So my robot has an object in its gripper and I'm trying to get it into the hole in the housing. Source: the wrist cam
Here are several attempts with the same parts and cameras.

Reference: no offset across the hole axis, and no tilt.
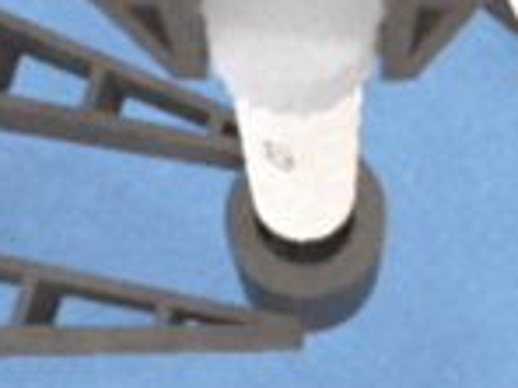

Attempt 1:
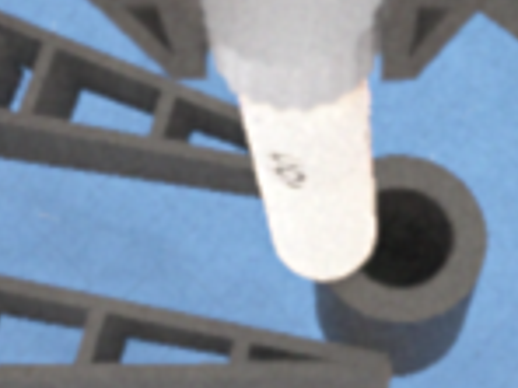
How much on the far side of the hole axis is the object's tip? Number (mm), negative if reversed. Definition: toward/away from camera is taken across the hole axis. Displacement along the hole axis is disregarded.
-1.3
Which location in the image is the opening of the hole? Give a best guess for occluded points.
(400, 235)
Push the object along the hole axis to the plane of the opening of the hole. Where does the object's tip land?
(324, 236)

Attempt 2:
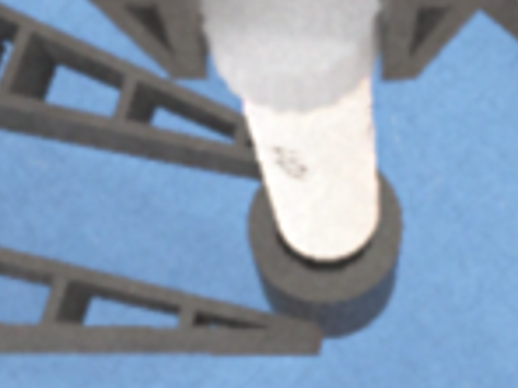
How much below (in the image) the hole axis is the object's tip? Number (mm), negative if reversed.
5.3
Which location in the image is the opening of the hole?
(324, 223)
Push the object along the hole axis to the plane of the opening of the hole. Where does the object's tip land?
(330, 248)

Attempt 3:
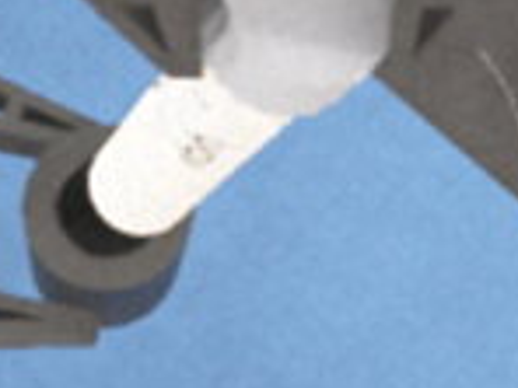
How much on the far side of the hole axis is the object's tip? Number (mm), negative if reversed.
0.7
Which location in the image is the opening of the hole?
(109, 204)
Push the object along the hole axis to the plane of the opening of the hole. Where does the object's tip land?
(137, 203)

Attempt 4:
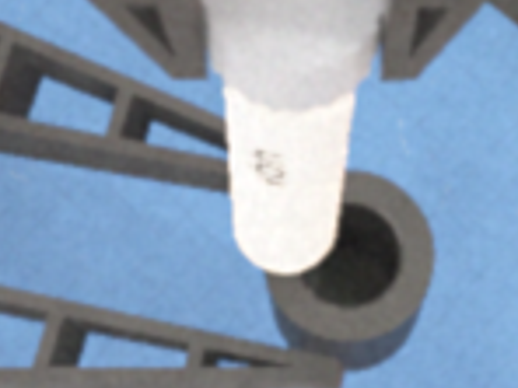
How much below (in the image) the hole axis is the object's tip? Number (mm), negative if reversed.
-3.6
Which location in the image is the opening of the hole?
(348, 252)
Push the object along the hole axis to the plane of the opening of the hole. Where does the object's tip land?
(286, 233)

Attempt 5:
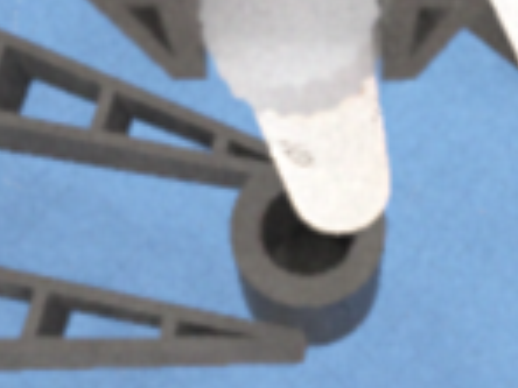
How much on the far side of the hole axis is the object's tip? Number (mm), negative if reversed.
0.2
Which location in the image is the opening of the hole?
(307, 227)
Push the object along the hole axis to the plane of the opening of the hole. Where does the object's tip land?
(339, 226)

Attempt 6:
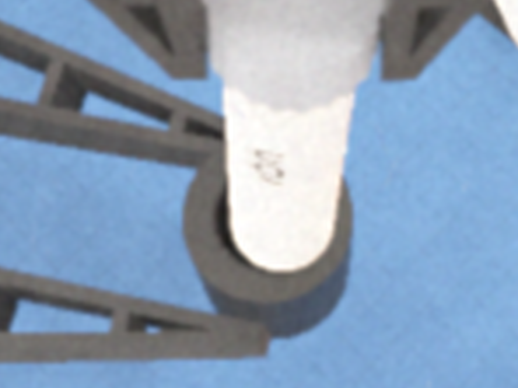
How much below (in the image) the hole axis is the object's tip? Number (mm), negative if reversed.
2.7
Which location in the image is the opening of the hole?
(267, 215)
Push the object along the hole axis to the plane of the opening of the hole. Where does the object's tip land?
(283, 229)

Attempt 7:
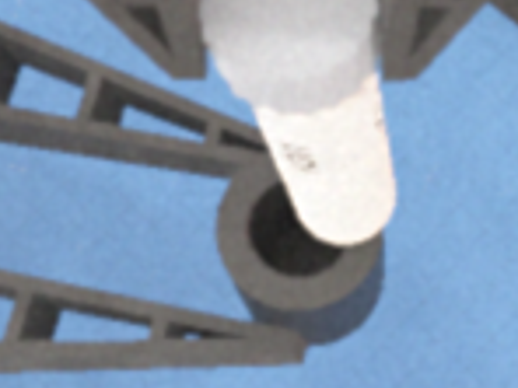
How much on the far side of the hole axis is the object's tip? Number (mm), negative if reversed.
1.2
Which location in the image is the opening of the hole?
(299, 225)
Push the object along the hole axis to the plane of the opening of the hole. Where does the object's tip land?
(347, 210)
